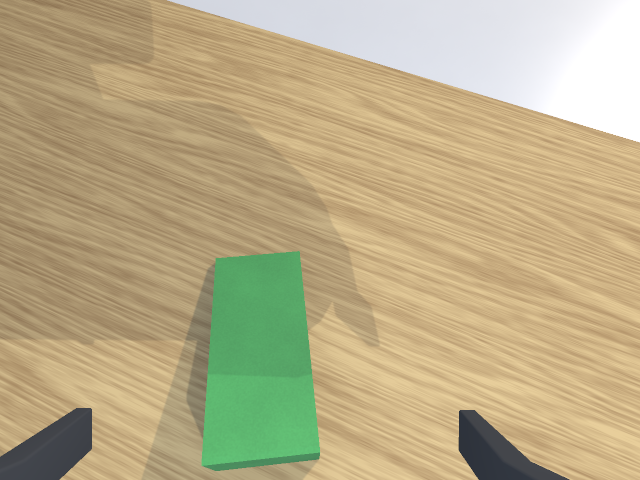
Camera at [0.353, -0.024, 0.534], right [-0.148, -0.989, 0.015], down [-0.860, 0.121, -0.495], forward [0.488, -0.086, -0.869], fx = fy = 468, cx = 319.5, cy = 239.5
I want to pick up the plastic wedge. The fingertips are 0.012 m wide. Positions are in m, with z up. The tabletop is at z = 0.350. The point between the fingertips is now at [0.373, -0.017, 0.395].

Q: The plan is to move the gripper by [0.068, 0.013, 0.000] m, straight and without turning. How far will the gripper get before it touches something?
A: All the way

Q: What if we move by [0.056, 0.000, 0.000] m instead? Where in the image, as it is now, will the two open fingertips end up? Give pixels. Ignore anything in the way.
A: [107, 251] and [410, 254]

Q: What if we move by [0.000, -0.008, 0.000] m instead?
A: [122, 424] and [487, 426]

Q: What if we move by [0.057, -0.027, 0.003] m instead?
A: [187, 234] and [489, 237]

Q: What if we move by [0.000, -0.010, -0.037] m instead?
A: [165, 439] and [458, 441]
